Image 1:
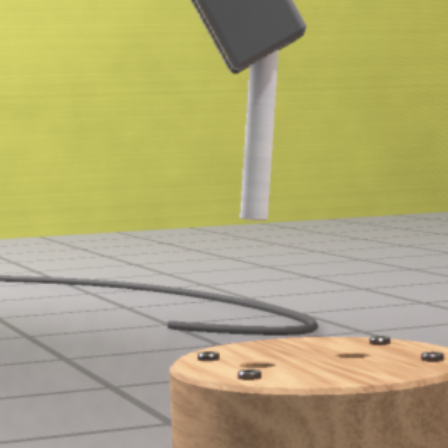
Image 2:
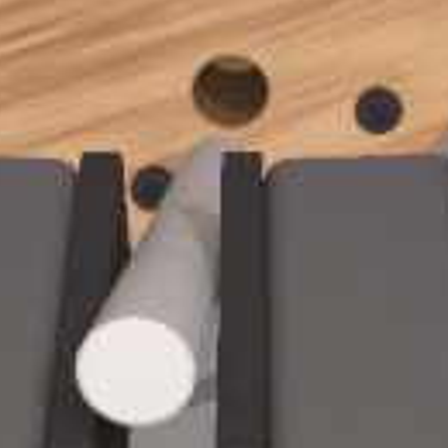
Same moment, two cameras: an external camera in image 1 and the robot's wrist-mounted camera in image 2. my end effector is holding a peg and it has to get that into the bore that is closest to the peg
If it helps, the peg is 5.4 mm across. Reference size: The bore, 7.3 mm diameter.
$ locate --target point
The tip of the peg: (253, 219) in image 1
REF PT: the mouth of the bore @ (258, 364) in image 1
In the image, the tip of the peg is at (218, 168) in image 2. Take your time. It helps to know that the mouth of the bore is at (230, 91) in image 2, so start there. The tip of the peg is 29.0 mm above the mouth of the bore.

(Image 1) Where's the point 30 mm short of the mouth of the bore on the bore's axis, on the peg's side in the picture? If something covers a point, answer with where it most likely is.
(253, 214)
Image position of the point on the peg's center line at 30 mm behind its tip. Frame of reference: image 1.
(263, 68)
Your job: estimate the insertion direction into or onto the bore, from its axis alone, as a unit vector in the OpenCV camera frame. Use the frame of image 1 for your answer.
[0.03, 1.00, 0.08]
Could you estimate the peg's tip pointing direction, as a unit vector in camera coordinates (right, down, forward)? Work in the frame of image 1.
[-0.06, 1.00, 0.04]
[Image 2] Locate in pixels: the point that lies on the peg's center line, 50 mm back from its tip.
(153, 328)
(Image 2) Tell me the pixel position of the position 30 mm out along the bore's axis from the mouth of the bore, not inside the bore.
(223, 171)
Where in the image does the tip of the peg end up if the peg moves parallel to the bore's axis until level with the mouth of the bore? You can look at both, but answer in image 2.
(226, 91)
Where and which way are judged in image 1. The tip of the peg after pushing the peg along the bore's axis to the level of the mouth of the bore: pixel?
(258, 364)
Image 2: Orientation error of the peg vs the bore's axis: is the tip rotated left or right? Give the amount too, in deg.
Right, 2.1 deg
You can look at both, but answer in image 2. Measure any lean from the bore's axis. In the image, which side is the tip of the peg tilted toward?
Right
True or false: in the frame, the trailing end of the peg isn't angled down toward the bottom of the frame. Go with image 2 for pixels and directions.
True
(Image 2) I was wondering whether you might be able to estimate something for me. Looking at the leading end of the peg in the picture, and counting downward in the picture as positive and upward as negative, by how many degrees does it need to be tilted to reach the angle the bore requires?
-5.4°
